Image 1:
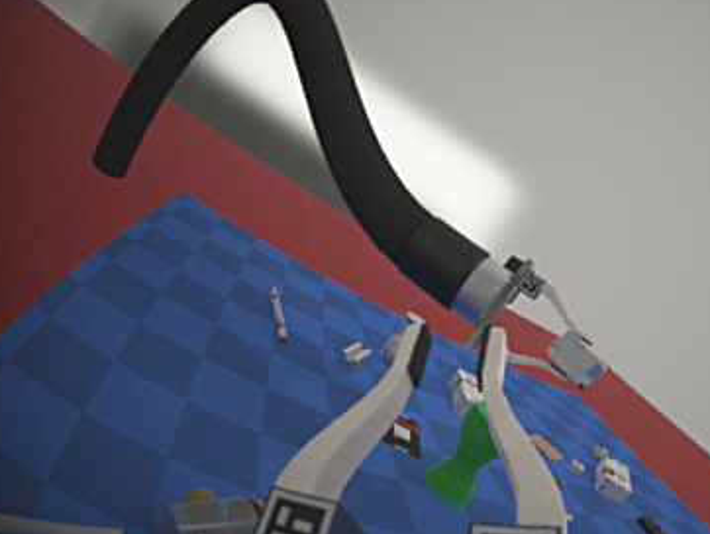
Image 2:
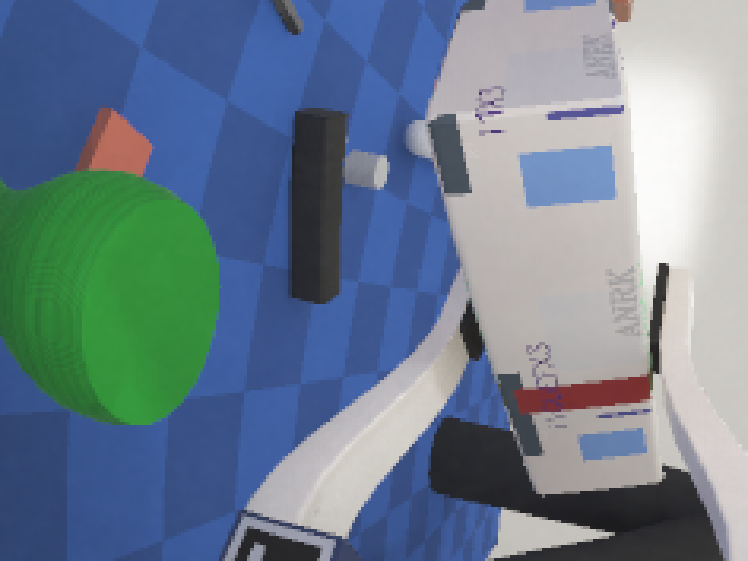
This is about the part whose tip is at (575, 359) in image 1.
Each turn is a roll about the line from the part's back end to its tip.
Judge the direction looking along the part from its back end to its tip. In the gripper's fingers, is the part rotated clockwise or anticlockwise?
anticlockwise
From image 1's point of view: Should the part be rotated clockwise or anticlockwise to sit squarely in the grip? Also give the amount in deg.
13° anticlockwise
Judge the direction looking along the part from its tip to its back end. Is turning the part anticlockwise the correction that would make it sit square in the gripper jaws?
yes
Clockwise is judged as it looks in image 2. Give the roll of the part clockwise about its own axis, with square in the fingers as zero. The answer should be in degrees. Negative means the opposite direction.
-13
